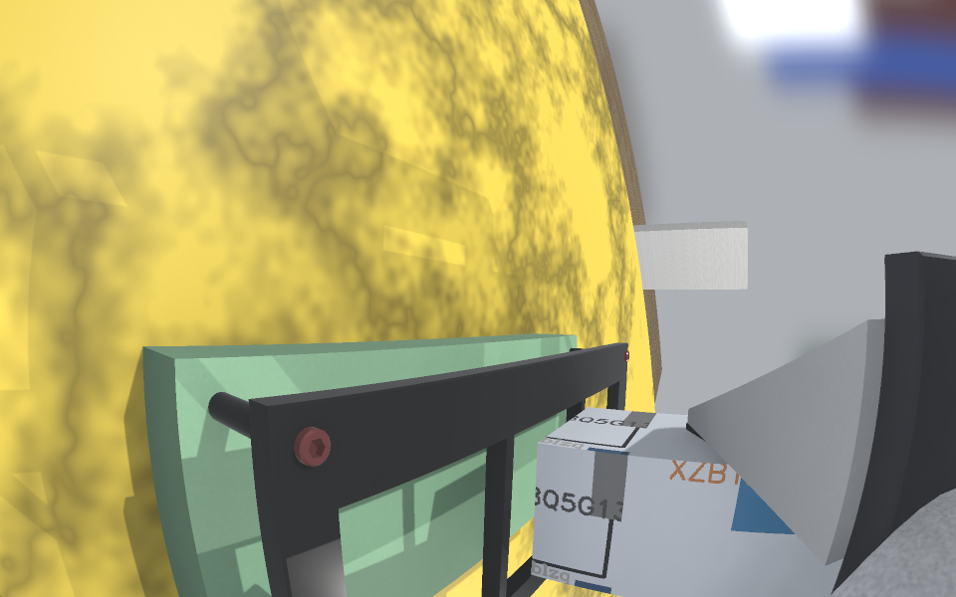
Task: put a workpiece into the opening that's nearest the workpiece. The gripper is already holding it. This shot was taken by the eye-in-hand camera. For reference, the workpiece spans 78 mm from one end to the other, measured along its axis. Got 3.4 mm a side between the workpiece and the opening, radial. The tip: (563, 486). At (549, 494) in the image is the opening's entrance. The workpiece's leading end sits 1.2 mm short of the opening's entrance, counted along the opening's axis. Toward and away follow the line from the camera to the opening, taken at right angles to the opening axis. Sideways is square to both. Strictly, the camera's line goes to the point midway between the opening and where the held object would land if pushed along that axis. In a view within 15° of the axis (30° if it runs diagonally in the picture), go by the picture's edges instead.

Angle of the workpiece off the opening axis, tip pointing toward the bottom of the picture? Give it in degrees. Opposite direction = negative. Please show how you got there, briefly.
Tip at (563, 486)
50 mm back along its center line: (737, 508)
If it were straight, that would be at (737, 508)
The difference has a component of 0.0 px toward the top of the picture
At about 3.78 px/mm, that's 0.0 / 3.78 = 0.0 mm
Its tail end leans asin(0.0 / 50) = 0° that way
So: 0
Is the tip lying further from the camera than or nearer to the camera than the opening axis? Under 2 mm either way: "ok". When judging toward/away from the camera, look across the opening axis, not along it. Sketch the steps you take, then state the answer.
Tip at (563, 486), opening at (549, 494)
Gap along the axis ≈ 1.2 mm
Pushed straight in, it lands at (559, 485)
Its miss has a component of 7.6 px further from the camera
Scale that way ≈ 1.16 px/mm
Offset = 7.6 / 1.16 = 6.6 mm
So: Further
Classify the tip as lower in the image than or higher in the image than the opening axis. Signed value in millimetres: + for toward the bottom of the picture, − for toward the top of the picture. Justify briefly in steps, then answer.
Tip at (563, 486), opening at (549, 494)
Gap along the axis ≈ 1.2 mm
Pushed straight in, it lands at (559, 485)
Its miss has a component of 10.6 px toward the top of the picture
Scale that way ≈ 3.45 px/mm
Offset = 10.6 / 3.45 = 3.1 mm
So: -3.1
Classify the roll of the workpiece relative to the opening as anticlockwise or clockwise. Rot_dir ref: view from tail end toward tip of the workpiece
Anticlockwise
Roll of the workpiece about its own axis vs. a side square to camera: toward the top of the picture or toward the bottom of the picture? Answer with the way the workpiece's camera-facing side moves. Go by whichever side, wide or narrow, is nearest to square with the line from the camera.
Down
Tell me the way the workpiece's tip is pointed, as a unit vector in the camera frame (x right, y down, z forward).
[-0.85, 0.00, 0.53]
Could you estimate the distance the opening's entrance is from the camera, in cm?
12.5 cm
